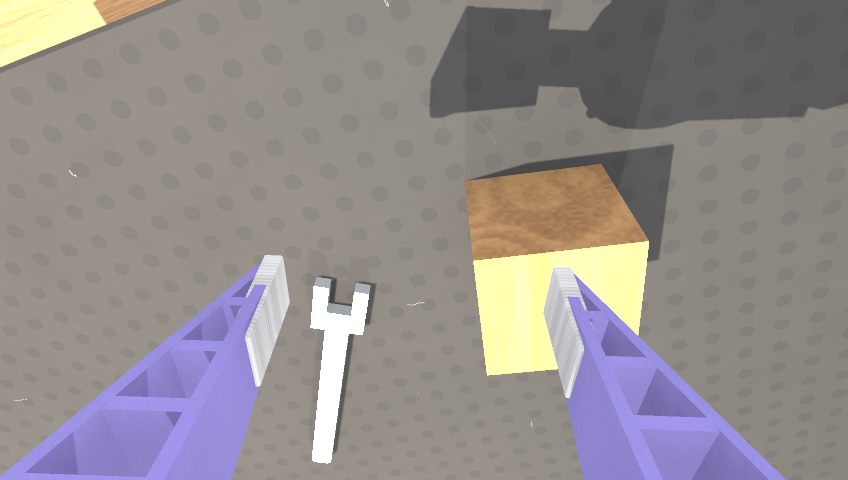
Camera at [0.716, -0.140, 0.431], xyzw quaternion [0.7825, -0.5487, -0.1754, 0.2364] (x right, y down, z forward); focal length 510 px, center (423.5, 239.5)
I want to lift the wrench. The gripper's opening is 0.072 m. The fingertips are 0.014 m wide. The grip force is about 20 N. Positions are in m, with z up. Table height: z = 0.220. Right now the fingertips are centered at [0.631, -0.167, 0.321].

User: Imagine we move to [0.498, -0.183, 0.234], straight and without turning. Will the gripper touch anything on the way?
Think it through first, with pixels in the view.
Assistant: Path of the gripper's tip: [417, 284] to [370, 366]
Height above the table: 0.101 m to 0.014 m
After 0.073 m, a finger hits the cube at [485, 354].
Answer: Yes
